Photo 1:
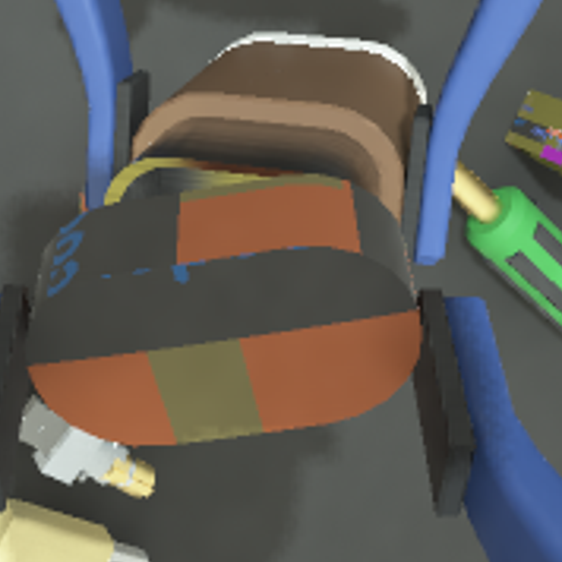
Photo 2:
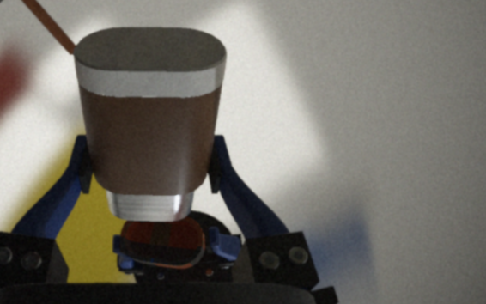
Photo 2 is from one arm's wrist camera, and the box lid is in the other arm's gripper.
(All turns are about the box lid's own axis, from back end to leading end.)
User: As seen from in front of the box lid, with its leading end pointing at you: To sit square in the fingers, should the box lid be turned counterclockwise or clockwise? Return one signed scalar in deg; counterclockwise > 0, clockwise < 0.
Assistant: 12
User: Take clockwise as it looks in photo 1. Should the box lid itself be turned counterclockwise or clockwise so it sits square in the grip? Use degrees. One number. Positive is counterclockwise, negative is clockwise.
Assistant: -12
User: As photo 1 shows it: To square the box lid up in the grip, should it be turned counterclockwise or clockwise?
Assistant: Clockwise
